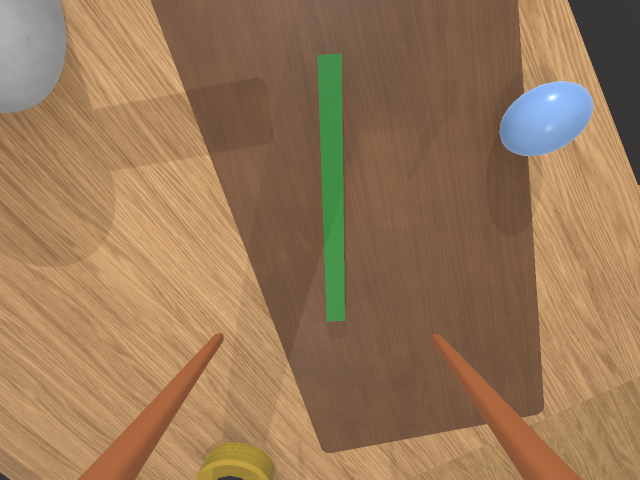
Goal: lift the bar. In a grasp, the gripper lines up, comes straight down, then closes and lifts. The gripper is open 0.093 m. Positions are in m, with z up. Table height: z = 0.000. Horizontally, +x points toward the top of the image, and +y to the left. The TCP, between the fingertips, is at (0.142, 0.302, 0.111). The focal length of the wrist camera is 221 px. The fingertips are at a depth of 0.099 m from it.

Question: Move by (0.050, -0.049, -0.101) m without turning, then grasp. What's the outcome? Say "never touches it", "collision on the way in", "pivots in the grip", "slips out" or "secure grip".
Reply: collision on the way in

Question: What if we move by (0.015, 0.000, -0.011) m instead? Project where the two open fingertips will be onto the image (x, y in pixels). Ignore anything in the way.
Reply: (230, 295) and (424, 295)

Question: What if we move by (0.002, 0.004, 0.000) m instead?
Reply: (214, 332) and (422, 333)
